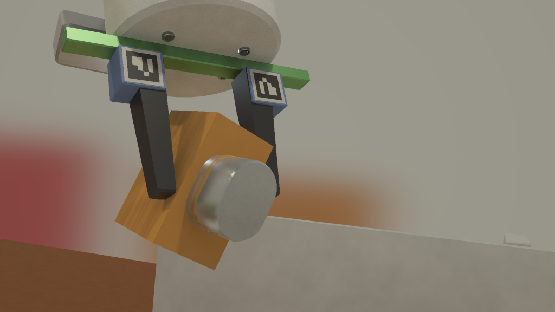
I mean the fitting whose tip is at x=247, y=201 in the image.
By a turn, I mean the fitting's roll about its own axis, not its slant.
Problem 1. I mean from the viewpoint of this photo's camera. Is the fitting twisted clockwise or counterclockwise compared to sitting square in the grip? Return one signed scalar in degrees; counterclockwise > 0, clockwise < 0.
-23
